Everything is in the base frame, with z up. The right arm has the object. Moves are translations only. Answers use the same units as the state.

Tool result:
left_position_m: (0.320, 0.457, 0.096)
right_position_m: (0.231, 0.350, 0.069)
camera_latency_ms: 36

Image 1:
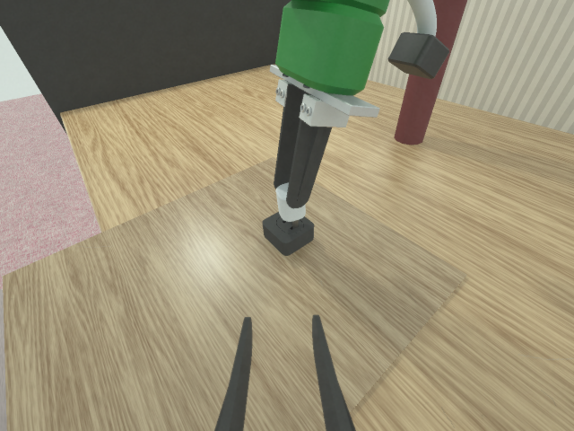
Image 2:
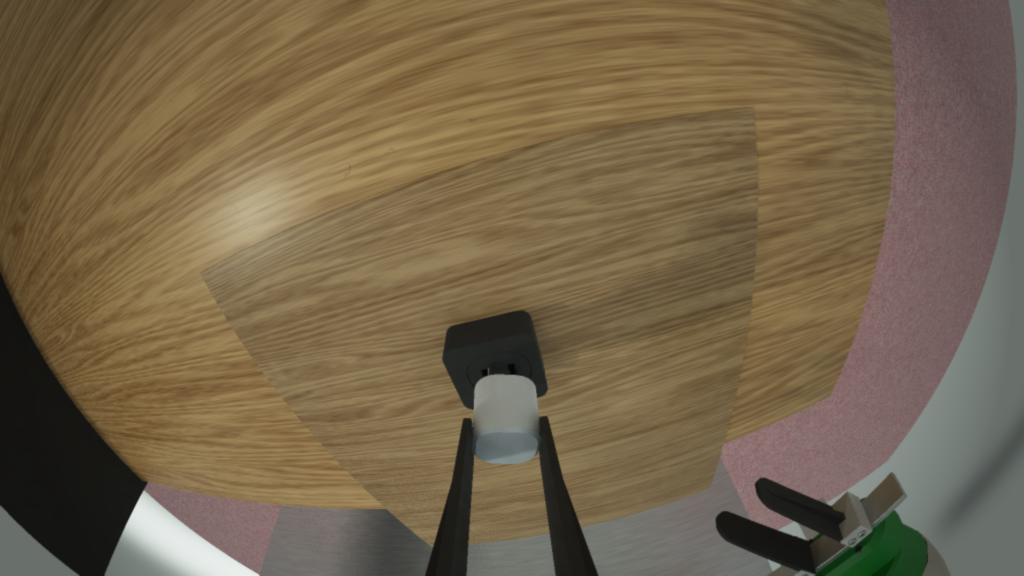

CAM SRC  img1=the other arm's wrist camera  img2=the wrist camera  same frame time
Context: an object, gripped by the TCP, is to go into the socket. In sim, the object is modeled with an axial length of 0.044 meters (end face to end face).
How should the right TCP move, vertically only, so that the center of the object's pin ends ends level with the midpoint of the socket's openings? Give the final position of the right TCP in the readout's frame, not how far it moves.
(0.231, 0.350, 0.069)
